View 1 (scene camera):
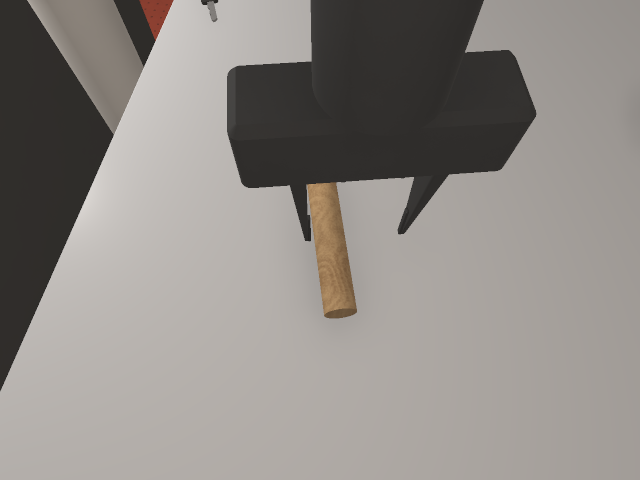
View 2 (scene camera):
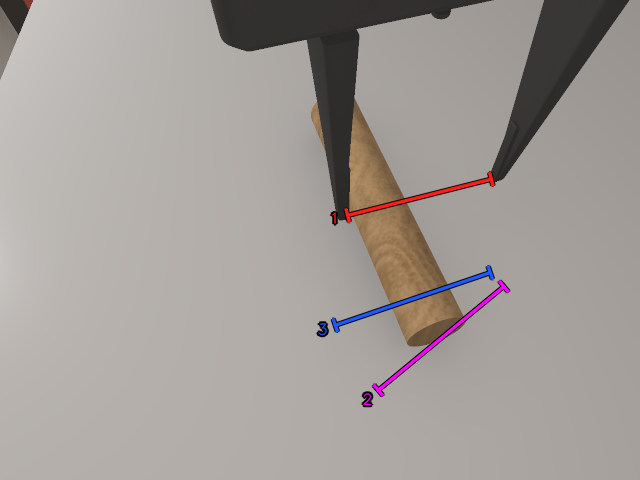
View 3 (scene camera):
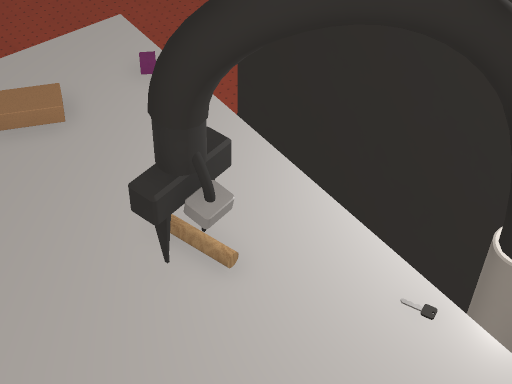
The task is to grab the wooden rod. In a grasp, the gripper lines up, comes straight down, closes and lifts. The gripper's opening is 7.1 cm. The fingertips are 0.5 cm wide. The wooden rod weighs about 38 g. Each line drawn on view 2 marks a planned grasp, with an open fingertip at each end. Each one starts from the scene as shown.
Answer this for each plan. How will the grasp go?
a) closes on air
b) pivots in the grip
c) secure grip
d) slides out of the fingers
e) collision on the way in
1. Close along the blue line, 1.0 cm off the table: c
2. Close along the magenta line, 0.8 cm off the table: d
